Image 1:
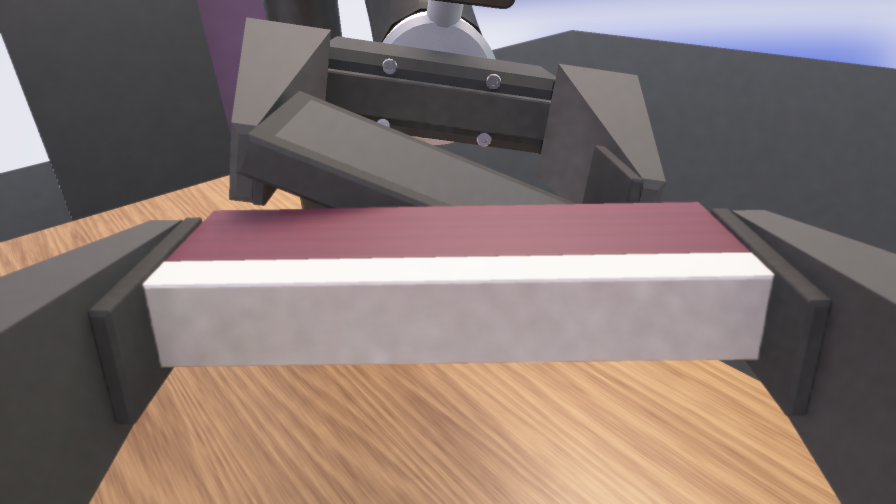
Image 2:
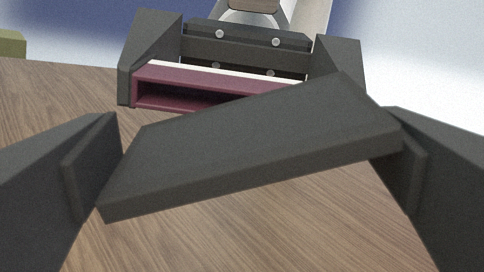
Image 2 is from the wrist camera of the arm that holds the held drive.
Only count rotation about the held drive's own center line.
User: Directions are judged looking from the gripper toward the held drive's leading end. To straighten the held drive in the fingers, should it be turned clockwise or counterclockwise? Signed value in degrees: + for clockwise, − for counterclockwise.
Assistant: 15
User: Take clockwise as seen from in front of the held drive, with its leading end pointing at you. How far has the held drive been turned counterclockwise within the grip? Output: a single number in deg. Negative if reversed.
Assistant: -15
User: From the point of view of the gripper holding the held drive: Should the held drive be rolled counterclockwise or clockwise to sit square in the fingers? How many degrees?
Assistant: 15° clockwise
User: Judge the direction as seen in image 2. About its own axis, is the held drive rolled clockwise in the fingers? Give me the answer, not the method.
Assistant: No
